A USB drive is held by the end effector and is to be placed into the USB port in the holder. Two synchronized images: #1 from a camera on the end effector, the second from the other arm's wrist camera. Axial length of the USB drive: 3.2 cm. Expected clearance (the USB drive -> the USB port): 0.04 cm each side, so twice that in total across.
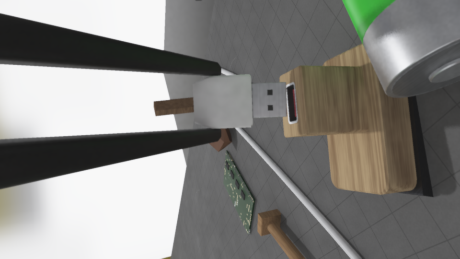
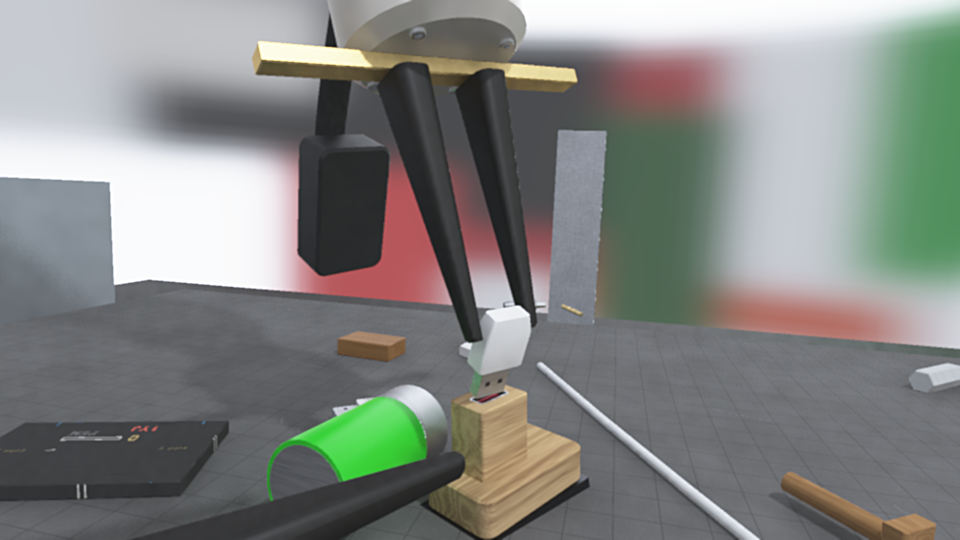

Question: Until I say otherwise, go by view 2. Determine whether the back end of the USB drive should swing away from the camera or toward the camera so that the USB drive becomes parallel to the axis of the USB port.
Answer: away
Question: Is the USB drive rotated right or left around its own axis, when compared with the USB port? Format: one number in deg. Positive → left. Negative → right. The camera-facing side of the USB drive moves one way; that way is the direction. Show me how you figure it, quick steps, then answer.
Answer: Across its tip, its midline runs from [472, 395] to [500, 387]
Matched to the USB port, that would run from [474, 397] to [498, 385]
So it's rolled about 10° left
Answer: 10
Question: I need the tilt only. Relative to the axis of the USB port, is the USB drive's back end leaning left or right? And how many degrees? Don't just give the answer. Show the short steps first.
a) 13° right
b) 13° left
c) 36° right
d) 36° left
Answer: Tip at [486, 391]
30 mm back along its center line: [506, 319]
If it were straight, that would be at [485, 307]
The difference has a component of 20.7 px right
At about 3.03 px/mm, that's 20.7 / 3.03 = 6.8 mm
Its back end leans asin(6.8 / 30) = 13° that way, so its tip points left
Answer: a
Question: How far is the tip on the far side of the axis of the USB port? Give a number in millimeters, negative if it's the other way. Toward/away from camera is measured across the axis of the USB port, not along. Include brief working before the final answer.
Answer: View 2: tip at [486, 391], USB port at [489, 396]
View 1: tip at [285, 99], USB port at [291, 103]
Let g be the gap along the axis, d the offset away from view 2's camera, and s the offset to the right in view 2
s ≈ -1.0 mm
In view 2 it looks 1.6 mm out along the axis: 0.92 g + 0.39 d = 1.6
In view 1 it looks 2.0 mm out along the axis: 0.87 g - 0.39 d + 0.3 s = 2.0
Solving: g = 2.2 mm, d = -1.0 mm
Answer: -1.0
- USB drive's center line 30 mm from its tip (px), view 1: [200, 102]
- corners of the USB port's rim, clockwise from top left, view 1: [286, 87], [293, 83], [297, 120], [289, 122]
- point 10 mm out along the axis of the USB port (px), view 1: [265, 104]
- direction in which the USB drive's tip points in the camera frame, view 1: [1.00, -0.04, -0.04]
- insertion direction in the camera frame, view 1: [0.95, -0.05, 0.32]
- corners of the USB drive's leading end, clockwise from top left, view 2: [468, 391], [496, 383], [503, 391], [476, 399]
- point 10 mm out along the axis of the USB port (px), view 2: [489, 368]
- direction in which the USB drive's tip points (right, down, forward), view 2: [-0.21, 0.87, 0.44]
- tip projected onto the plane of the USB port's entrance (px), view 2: [486, 397]
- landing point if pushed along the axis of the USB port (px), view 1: [291, 99]
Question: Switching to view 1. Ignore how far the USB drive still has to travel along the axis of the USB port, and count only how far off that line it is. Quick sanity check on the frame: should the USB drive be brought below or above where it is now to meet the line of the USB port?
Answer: Below
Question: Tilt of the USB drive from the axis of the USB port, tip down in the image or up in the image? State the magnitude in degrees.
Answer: up, 1°
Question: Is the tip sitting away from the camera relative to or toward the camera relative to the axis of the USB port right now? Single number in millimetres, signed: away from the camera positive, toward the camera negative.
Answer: 0.2
